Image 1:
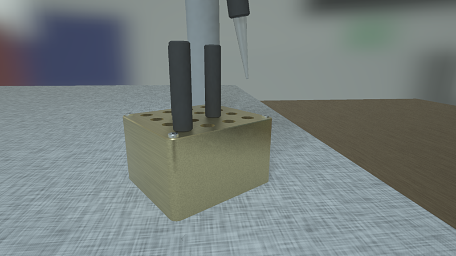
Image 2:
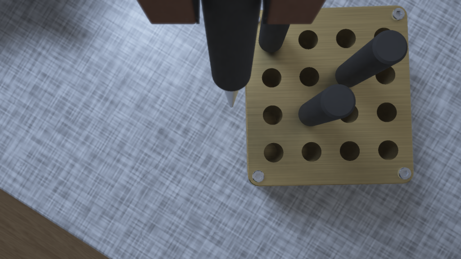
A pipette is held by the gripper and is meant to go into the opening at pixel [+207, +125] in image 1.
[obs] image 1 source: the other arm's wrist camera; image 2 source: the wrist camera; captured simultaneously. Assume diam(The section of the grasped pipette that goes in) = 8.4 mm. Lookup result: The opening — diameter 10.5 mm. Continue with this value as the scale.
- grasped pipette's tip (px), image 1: x=247, y=78
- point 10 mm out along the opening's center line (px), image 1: x=207, y=111
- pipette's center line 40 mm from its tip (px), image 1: x=239, y=14
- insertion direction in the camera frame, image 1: [-0.01, 0.96, 0.26]
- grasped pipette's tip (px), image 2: x=231, y=105
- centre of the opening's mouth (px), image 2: x=271, y=77
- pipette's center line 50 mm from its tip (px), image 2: x=231, y=59
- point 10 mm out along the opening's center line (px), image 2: x=273, y=74
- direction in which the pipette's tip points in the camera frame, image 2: [0.00, 0.21, 0.98]
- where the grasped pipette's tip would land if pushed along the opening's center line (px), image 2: x=233, y=112
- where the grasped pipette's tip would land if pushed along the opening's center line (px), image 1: x=245, y=127
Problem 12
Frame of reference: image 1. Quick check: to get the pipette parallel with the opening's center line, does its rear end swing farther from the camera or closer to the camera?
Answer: farther
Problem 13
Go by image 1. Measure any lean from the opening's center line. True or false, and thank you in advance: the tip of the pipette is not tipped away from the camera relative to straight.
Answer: False
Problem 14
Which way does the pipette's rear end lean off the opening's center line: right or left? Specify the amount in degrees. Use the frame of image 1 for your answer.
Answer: left, 9.0°
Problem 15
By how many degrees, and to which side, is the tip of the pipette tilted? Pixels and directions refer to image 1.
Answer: 9.0° to the right
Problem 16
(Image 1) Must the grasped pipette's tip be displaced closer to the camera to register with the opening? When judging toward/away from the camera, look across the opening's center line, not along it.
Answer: no
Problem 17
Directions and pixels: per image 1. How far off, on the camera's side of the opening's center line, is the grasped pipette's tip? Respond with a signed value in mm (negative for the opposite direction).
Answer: 4.5
